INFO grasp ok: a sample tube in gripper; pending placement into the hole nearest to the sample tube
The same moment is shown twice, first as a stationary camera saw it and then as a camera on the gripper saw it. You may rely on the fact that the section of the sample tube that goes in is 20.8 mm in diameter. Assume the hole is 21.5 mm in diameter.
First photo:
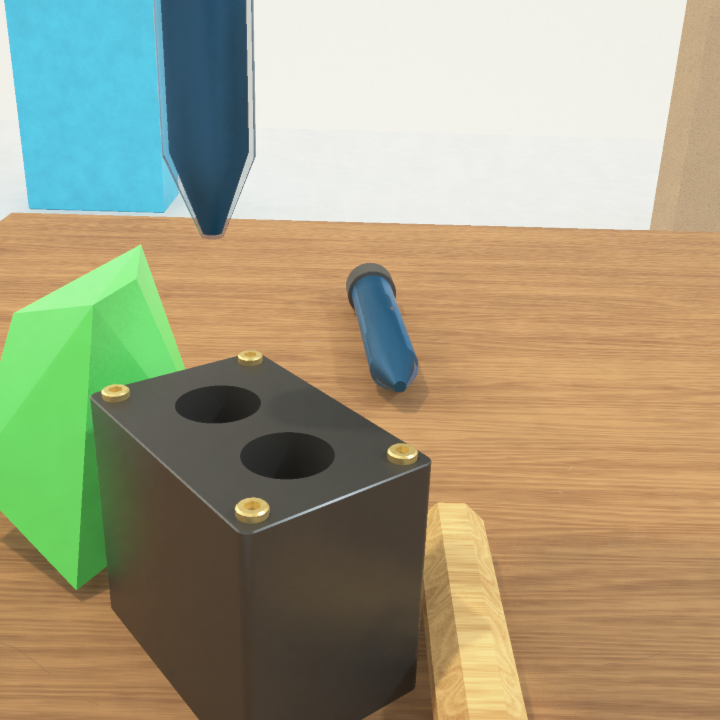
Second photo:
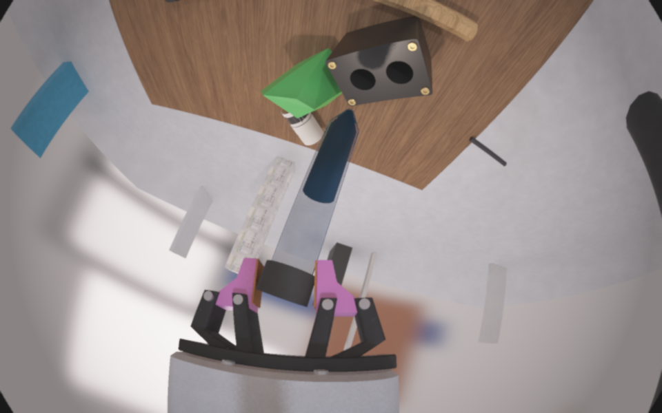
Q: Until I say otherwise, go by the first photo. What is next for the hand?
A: It's lined up and straight, so slide it straight in.
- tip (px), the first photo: (212,236)
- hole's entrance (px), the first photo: (218,403)
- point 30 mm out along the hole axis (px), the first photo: (214,290)
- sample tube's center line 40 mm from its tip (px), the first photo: (205,55)
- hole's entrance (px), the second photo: (362,79)
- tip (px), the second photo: (350,111)
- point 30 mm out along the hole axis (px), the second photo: (354,100)
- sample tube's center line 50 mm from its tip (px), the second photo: (328,166)
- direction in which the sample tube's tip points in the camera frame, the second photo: [0.29, -0.86, 0.42]
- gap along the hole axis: 0.0434 m
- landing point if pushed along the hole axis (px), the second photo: (362,79)
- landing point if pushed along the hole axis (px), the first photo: (218,403)
